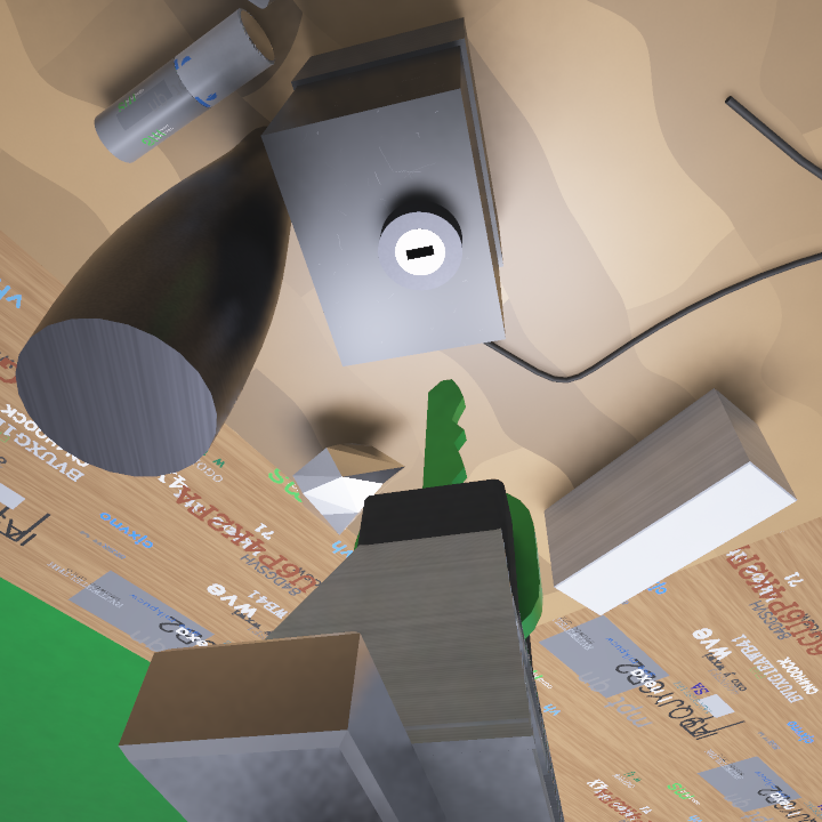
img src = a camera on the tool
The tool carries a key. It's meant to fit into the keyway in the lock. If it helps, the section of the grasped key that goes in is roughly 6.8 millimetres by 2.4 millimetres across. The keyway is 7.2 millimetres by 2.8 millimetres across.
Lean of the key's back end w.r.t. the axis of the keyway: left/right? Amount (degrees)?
0.0°
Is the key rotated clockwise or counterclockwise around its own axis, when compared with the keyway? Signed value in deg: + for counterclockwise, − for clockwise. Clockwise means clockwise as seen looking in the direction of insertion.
0.0
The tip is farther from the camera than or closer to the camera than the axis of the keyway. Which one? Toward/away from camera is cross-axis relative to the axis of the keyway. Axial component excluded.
closer
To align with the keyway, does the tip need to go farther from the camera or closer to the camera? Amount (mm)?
farther, 1.7 mm
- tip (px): (447, 385)
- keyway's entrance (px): (420, 252)
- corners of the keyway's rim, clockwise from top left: (405, 250), (432, 244), (434, 254), (407, 260)
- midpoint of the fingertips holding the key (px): (448, 541)
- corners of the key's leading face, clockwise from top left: (441, 380), (452, 379), (454, 389), (443, 390)
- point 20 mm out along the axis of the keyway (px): (416, 289)
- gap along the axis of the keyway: 59.7 mm
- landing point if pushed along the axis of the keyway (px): (451, 248)
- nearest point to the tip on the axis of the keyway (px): (406, 389)
